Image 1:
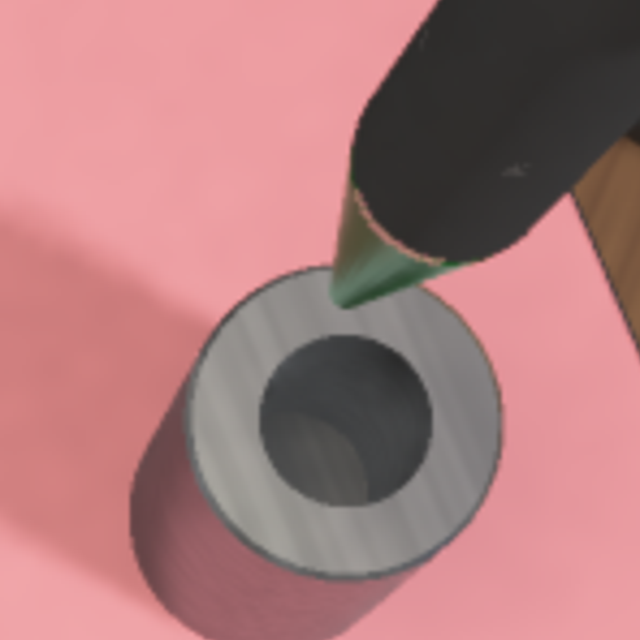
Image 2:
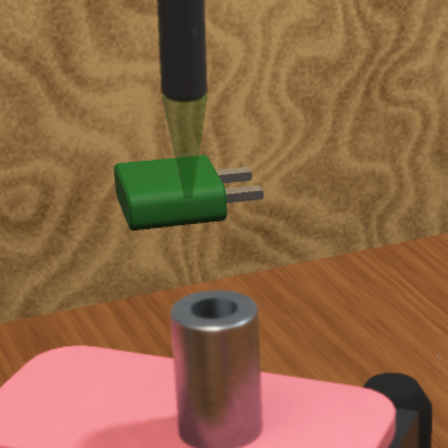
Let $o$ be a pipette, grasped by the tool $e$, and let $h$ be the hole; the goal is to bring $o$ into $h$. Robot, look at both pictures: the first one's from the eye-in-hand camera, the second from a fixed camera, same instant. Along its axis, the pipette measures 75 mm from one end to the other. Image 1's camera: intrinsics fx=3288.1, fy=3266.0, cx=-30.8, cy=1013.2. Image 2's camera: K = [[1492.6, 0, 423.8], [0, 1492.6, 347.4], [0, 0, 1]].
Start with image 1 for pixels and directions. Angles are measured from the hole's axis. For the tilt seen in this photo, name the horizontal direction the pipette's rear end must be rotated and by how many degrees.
Left, 2°
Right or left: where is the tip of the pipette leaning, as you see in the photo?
left
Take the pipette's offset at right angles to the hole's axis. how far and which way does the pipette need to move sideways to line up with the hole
4 mm right
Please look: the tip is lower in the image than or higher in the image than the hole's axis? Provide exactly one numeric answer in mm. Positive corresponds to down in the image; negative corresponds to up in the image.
-1
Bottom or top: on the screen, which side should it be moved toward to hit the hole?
bottom
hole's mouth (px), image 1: [346, 421]
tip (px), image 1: [346, 291]
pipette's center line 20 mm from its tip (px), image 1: [448, 166]
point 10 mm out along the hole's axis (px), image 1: [379, 380]
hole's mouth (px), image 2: [213, 308]
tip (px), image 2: [188, 197]
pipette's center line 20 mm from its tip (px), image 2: [184, 97]
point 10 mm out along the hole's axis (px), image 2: [211, 263]
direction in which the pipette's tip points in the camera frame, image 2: [-0.03, 0.90, 0.44]
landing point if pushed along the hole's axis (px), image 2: [195, 314]
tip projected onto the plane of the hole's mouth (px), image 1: [265, 408]
